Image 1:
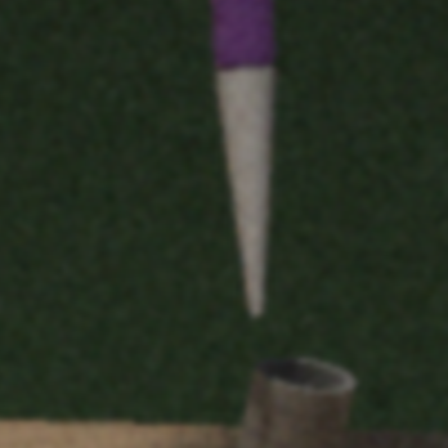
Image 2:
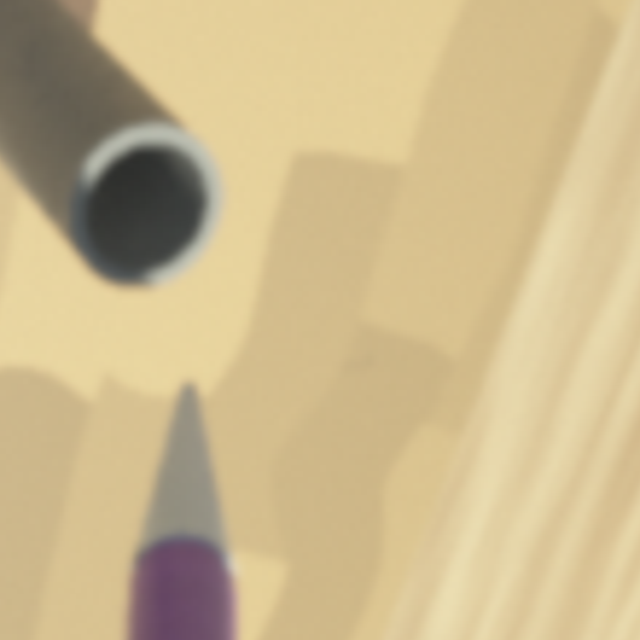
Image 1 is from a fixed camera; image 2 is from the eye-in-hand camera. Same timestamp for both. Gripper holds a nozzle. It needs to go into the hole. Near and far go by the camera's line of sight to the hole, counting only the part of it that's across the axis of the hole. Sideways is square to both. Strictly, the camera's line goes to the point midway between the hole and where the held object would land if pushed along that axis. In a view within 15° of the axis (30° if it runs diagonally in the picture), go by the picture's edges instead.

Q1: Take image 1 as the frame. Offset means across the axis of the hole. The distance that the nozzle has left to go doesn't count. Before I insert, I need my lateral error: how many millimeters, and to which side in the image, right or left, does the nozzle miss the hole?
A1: 7.3 mm, left
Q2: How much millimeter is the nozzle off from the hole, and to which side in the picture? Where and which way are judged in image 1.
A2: 7.3 mm to the left
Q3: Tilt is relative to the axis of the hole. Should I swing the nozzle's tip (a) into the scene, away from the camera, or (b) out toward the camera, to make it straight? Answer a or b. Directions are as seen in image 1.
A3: a
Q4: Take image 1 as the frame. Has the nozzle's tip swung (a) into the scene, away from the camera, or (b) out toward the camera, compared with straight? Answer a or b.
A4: b
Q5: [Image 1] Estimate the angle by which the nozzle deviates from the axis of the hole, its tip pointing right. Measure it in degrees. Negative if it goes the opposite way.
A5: 14
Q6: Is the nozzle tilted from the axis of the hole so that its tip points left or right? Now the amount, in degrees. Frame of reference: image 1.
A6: right, 14 deg
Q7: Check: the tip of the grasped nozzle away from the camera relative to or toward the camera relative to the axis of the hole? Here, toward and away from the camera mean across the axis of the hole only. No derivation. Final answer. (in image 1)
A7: toward
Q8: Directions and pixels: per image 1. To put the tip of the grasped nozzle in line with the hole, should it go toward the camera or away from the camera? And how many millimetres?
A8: away, 7.5 mm
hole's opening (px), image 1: x=305, y=375
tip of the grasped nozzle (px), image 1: x=256, y=314
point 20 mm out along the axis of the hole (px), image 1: x=337, y=221
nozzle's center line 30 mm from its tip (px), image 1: x=245, y=66
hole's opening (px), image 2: x=146, y=208
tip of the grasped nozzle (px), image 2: x=188, y=389
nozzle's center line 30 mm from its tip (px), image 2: x=182, y=586
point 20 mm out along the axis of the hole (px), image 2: x=245, y=317
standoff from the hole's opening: 8.9 mm
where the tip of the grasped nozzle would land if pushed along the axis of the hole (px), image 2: x=147, y=341
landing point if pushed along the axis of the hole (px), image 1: x=242, y=382
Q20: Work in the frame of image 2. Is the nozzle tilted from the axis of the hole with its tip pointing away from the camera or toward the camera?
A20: away
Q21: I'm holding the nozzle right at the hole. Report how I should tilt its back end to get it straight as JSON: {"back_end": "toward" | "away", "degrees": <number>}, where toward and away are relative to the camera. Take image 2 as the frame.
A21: {"back_end": "away", "degrees": 15}
